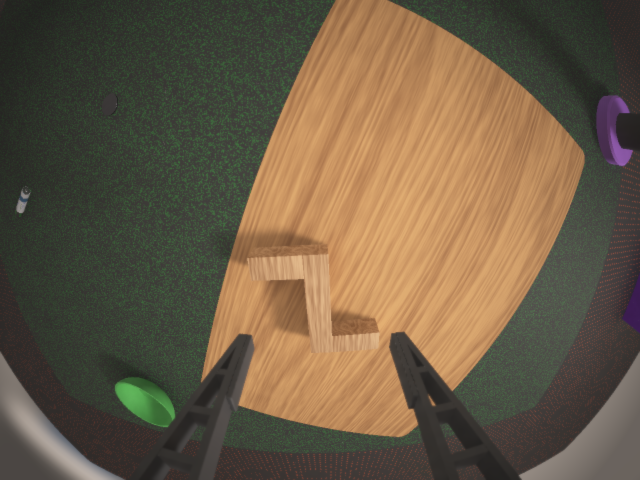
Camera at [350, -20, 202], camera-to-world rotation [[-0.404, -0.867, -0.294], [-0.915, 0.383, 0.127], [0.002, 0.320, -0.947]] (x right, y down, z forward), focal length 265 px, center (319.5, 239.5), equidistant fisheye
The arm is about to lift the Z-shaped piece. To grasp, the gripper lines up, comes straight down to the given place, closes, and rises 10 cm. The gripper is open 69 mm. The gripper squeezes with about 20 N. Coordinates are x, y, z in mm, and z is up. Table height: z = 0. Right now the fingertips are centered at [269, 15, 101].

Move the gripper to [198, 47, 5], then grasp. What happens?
A finger hits the Z-shaped piece on the way in.

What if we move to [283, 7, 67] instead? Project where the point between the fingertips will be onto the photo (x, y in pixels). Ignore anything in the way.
[322, 284]
